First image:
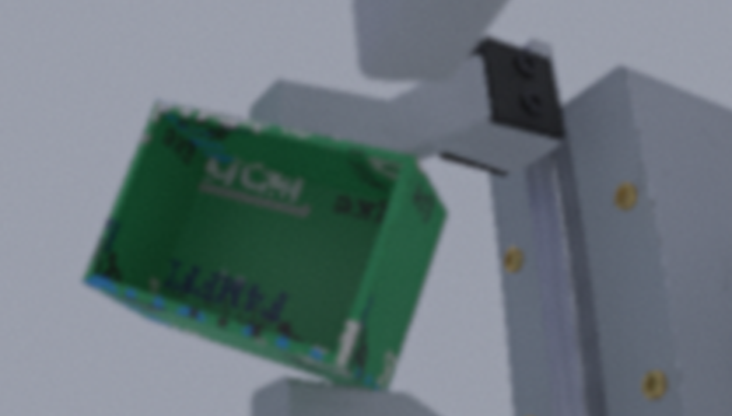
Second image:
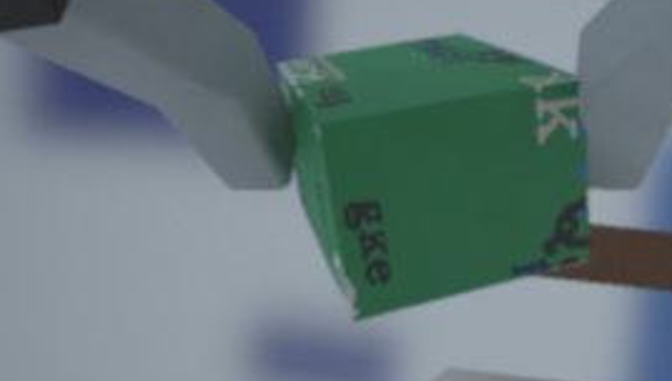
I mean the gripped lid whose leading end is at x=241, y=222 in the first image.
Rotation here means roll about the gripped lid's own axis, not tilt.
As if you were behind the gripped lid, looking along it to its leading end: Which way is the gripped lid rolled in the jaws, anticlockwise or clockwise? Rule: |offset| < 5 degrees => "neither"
Anticlockwise
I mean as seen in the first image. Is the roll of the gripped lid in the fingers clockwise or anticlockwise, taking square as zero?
Clockwise
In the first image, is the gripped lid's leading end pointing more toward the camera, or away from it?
Toward
